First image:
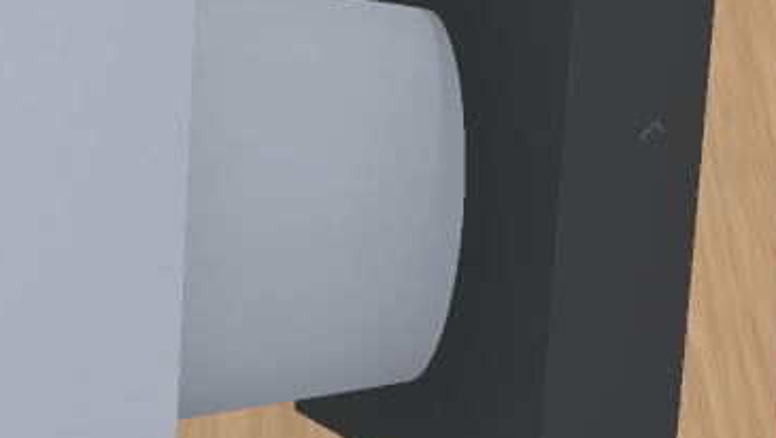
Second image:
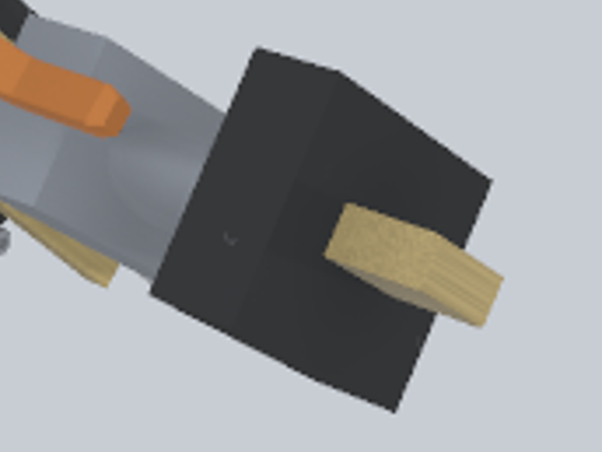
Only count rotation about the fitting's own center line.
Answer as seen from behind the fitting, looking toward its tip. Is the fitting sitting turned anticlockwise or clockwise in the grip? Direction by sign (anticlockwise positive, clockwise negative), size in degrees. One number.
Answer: -7
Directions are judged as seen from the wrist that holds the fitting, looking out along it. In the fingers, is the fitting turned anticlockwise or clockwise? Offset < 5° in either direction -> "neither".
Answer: clockwise
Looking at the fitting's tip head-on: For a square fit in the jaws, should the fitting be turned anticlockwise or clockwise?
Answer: clockwise
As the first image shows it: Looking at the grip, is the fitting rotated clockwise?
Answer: yes
